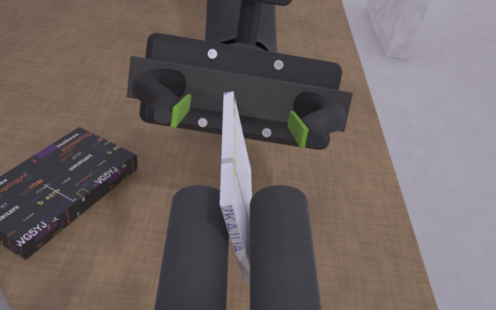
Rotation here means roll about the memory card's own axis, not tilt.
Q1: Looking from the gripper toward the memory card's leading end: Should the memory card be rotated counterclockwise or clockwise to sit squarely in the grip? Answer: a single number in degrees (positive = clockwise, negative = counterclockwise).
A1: +9

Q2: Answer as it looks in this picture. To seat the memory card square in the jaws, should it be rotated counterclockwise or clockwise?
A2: clockwise

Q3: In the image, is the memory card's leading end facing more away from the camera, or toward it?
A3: away

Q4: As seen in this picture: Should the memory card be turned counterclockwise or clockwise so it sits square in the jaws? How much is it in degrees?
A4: clockwise, 9°
